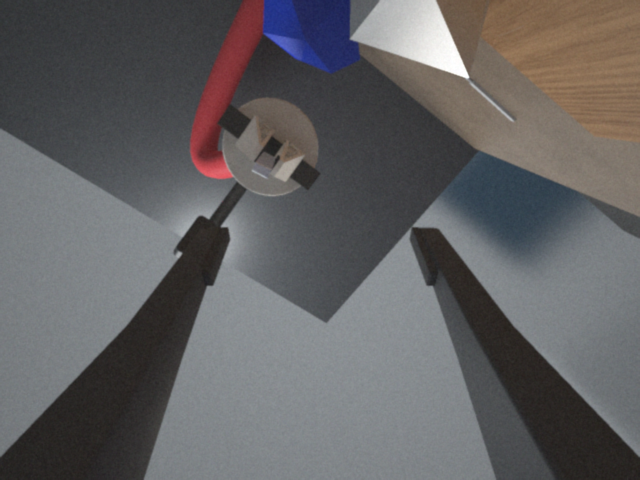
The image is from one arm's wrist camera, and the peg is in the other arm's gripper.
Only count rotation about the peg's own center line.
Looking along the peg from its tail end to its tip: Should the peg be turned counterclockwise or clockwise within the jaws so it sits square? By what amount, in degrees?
9 degrees counterclockwise

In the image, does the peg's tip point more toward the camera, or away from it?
Toward

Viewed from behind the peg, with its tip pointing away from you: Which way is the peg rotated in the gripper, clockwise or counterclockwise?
Clockwise

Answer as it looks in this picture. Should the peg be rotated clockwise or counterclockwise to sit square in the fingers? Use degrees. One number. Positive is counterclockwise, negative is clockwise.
-9
